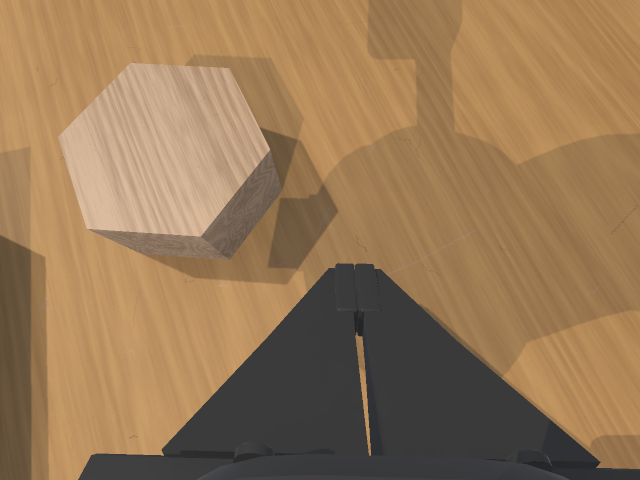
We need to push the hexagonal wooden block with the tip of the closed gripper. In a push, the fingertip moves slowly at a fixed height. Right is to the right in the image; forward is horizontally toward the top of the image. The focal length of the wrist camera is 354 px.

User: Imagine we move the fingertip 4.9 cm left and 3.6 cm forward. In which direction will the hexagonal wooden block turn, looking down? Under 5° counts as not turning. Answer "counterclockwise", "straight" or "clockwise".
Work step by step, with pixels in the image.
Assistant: The push goes from (353, 275) to (202, 170).
In the image, it goes mostly left.
The center of mass is at (182, 166). Projected to the push's height, it's at (170, 152).
The push's line passes through the center of mass.
Pushing left, through the center of mass, slides it with almost no turn.
Answer: straight
